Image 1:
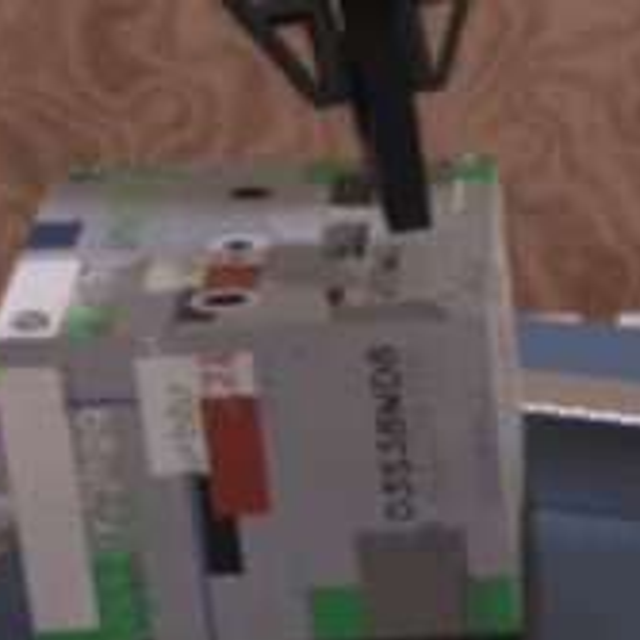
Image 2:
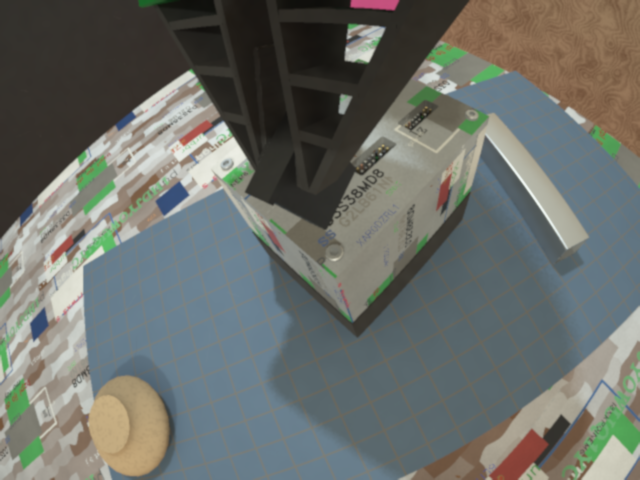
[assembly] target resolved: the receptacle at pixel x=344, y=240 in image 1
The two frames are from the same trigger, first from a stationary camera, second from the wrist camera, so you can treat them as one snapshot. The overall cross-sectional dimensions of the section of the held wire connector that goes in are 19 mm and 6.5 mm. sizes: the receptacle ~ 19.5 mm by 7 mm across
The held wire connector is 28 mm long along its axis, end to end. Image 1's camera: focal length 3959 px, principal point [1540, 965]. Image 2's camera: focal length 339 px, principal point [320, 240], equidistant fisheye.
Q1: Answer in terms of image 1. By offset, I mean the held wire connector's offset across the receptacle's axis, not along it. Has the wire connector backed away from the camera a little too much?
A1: No
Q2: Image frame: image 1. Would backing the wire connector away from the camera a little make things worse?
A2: No
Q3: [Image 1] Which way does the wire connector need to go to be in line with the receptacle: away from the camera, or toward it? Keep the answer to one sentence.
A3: It needs to go away from the camera.
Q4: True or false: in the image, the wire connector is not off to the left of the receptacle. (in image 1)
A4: True
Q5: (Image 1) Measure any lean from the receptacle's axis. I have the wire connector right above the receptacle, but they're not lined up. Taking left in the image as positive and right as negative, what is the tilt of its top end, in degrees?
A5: 2°
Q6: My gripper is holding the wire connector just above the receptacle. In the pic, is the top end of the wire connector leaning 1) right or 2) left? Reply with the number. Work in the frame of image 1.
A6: 2
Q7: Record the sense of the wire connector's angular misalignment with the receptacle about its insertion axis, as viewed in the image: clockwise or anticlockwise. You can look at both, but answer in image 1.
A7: anticlockwise
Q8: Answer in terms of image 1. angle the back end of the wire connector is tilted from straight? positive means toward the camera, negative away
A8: +21°
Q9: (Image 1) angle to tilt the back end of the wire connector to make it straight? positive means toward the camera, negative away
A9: -21°
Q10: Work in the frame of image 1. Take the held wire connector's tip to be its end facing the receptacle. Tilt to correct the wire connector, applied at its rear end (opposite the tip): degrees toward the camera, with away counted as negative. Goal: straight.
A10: -21°
